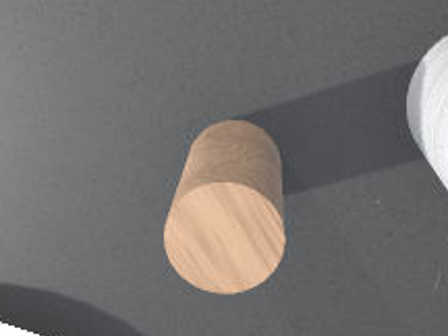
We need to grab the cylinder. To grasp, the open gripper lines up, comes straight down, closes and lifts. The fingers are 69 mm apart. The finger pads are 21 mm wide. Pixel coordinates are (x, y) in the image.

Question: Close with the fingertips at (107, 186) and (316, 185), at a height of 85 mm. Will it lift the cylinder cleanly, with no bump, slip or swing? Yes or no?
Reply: No
